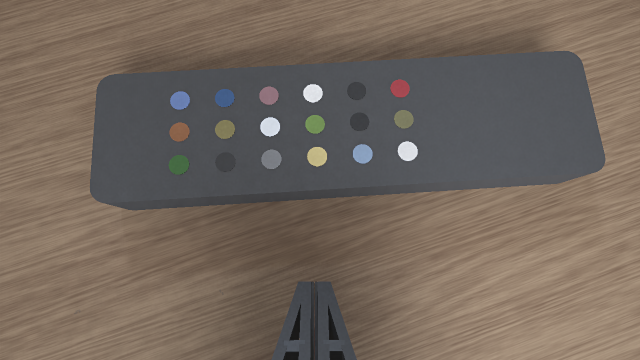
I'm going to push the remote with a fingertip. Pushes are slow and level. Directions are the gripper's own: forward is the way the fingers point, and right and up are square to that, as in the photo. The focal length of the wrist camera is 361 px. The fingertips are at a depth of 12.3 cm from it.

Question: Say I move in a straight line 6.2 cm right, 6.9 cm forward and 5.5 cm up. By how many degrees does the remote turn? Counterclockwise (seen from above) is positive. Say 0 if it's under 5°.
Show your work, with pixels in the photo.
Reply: The push goes from (314, 292) to (472, 61).
In the photo, it goes mostly up.
The center of mass is at (346, 131).
The push's line passes right of the center of mass.
Pushing up, right of the center of mass, turns it counterclockwise.
Answer: 27
